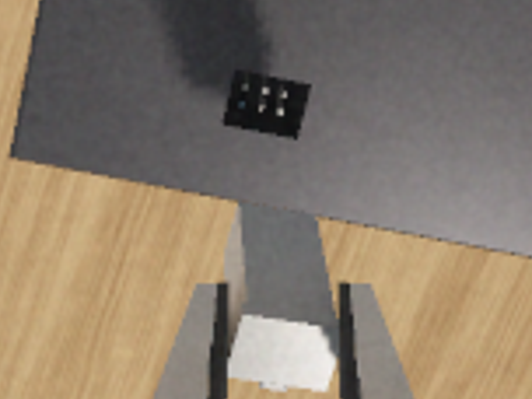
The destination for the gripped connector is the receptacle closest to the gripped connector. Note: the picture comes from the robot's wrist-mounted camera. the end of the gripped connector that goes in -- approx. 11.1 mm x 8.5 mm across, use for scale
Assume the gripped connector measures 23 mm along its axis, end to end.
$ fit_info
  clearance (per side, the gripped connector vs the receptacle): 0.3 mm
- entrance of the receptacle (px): (266, 104)
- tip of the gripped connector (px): (269, 232)
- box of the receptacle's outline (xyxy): [221, 69, 311, 139]
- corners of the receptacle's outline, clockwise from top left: (234, 69), (311, 84), (297, 139), (221, 124)
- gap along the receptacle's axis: 16.2 mm
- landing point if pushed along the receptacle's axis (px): (266, 174)
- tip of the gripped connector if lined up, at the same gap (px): (269, 156)
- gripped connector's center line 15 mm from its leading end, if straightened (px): (272, 298)
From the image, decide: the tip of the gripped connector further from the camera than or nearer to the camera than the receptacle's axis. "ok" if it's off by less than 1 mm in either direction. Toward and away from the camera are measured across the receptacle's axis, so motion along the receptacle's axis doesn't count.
further
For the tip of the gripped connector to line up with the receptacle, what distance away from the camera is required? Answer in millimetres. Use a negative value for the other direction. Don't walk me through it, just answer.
-11.5
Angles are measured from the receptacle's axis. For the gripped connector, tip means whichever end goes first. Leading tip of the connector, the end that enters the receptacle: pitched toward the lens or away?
Toward the lens
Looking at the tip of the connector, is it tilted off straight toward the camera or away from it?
Toward
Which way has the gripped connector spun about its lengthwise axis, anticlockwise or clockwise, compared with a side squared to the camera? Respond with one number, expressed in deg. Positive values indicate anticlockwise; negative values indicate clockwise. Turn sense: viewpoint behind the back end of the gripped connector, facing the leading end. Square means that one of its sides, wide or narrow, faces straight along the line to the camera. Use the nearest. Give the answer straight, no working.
-21
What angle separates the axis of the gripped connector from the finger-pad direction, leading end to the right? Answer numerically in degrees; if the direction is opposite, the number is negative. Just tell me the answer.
-5
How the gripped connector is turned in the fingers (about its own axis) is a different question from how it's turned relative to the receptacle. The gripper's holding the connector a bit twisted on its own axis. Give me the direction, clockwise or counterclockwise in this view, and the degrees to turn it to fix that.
Counterclockwise, 15°
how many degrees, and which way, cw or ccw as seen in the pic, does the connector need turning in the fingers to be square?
15° ccw
